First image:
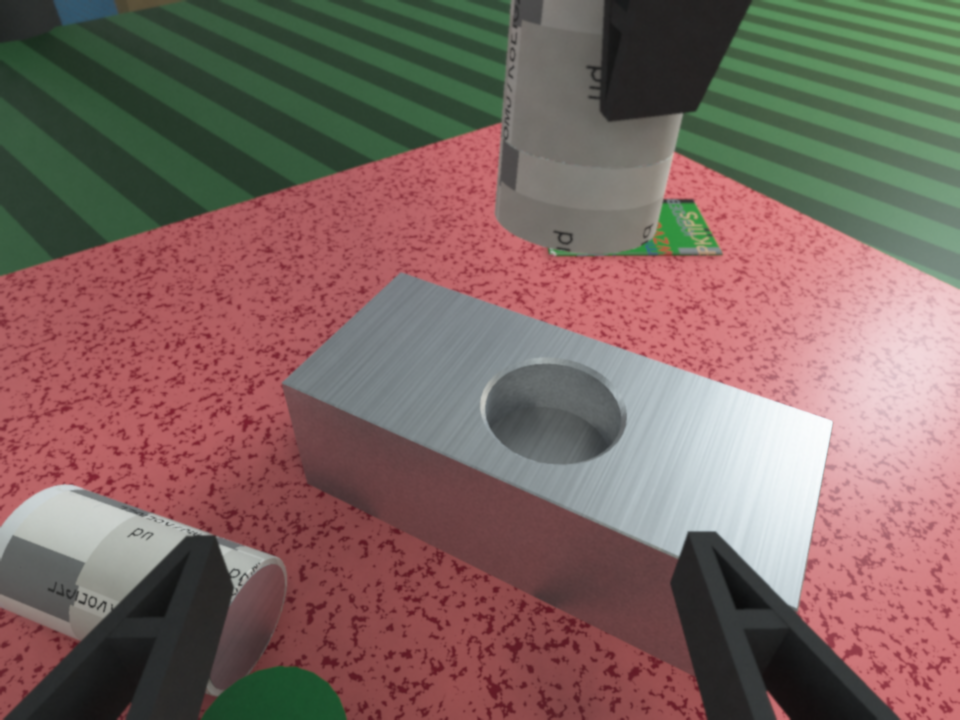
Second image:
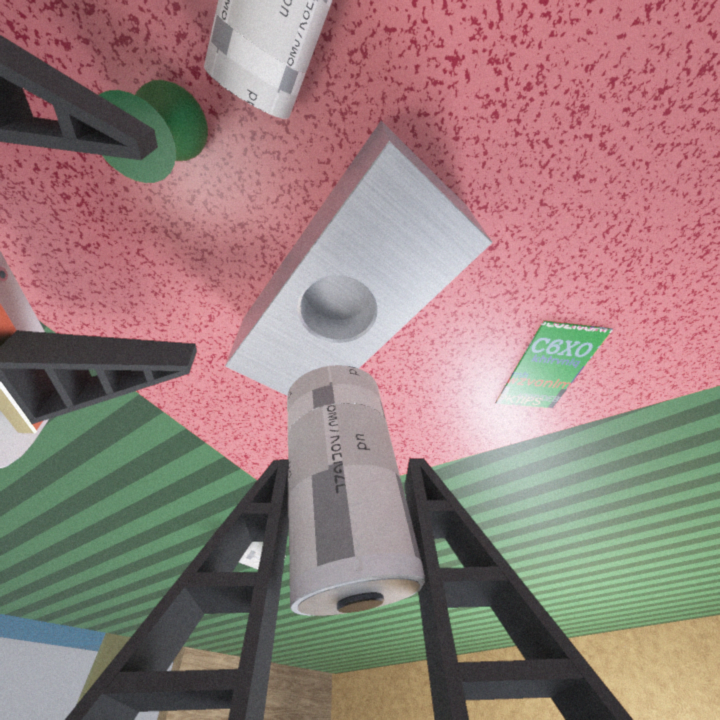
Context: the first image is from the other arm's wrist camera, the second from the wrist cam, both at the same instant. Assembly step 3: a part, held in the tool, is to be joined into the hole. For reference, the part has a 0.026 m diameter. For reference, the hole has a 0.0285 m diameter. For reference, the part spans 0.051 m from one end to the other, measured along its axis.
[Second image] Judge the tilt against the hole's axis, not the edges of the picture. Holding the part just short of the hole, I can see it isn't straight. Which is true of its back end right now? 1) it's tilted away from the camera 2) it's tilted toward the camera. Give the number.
1

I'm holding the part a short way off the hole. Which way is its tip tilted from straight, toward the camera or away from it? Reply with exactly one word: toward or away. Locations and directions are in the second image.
toward

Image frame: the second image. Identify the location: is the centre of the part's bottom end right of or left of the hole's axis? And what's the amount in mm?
Left, 0.1 mm

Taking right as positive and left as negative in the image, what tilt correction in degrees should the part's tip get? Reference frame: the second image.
7.8°

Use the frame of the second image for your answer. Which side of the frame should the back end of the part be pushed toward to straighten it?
Left

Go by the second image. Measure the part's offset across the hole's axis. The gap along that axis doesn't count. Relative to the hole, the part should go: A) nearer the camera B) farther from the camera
B

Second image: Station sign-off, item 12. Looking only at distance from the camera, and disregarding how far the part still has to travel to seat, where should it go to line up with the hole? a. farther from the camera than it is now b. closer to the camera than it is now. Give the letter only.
a
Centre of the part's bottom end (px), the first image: [574, 219]
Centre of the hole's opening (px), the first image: [553, 407]
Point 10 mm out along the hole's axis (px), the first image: [558, 372]
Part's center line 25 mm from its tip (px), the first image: [599, 52]
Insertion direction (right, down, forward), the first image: [-0.02, 0.73, 0.68]
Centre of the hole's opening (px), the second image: [337, 311]
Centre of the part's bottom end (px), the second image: [333, 396]
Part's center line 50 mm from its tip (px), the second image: [359, 598]
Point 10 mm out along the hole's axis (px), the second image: [337, 327]
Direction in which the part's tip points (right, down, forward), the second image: [-0.16, -0.71, 0.69]
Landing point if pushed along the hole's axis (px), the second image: [337, 309]
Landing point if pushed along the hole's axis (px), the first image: [548, 407]
